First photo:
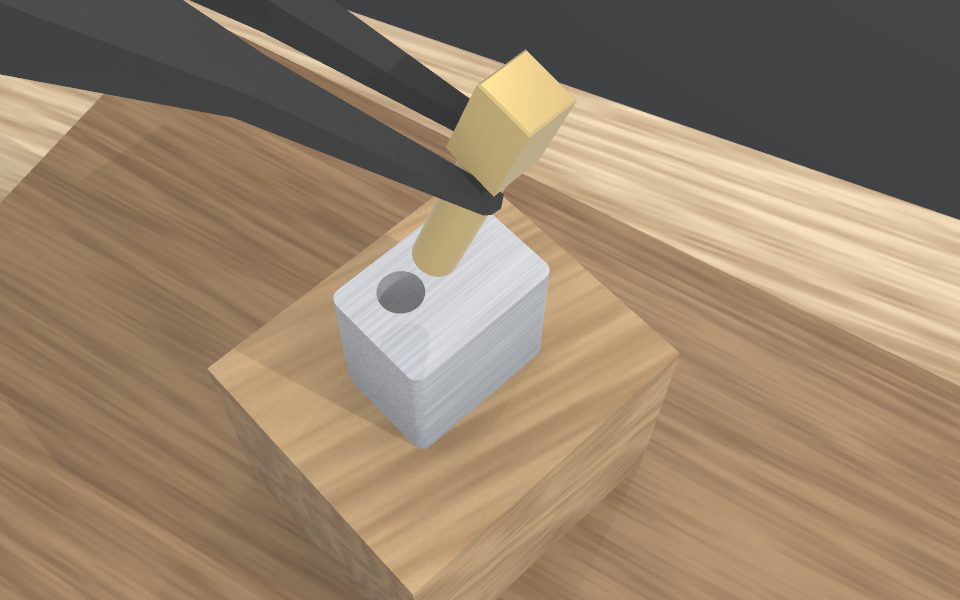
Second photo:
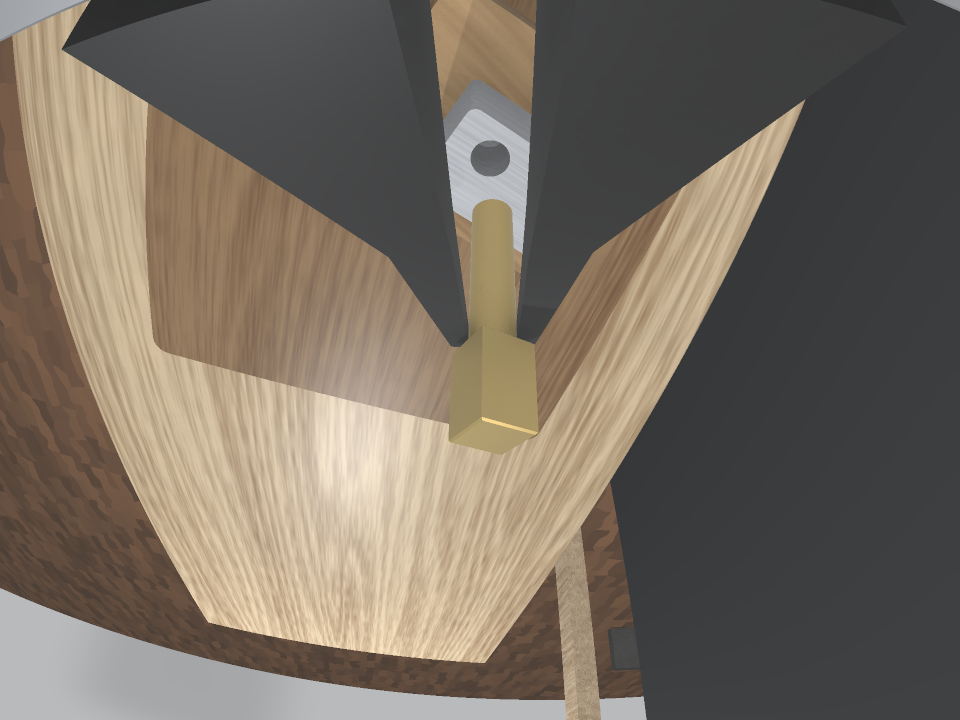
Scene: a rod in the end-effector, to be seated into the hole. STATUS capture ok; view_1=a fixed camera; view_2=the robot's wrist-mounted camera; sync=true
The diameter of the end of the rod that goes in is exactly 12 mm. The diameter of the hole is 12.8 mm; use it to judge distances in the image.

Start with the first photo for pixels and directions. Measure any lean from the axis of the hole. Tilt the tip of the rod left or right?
Right
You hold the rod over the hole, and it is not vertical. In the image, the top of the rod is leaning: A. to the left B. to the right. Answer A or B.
B
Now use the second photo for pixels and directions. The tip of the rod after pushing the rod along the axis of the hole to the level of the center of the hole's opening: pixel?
[491, 185]
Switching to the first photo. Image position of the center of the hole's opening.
[400, 292]
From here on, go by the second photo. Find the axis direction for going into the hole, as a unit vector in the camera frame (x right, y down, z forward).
[0.00, -0.66, 0.75]
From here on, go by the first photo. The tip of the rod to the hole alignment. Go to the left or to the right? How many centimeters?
0.94 cm left
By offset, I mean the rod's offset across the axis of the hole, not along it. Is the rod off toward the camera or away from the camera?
toward the camera
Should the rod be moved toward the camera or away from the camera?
away from the camera
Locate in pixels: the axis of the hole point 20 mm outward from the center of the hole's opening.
[396, 252]
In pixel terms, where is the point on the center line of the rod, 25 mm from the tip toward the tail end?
[462, 206]
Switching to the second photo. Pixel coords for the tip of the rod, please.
[492, 214]
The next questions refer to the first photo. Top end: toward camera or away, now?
toward
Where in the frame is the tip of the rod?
[435, 254]
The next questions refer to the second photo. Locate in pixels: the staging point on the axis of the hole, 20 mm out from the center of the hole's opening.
[491, 181]
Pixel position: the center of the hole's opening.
[490, 158]
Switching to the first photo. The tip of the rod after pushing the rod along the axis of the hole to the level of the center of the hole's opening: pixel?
[437, 297]
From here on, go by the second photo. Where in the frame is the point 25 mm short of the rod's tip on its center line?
[492, 276]
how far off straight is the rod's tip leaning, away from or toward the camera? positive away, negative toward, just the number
-16°
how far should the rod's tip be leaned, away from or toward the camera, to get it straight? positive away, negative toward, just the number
+16°
